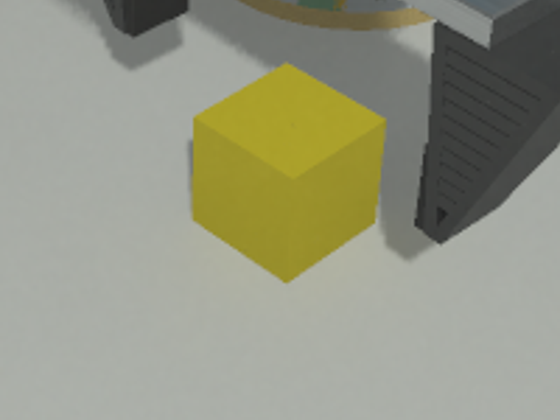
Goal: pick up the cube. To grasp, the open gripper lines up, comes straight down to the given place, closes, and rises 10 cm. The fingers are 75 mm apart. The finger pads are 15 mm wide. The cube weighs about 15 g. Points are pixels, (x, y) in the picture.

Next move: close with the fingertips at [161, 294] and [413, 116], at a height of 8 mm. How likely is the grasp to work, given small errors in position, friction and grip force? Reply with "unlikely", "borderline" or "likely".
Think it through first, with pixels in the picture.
Way in: clear.
The fingers overlap it by 18 mm from their tips.
Width at the pads: 25 mm
Once gripped, the pads press on it head-on.
Weight: about 15 g
Center of mass: [286, 171], 3 mm horizontally from the middle of where it's gripped
The pads can hold that.
Answer: likely
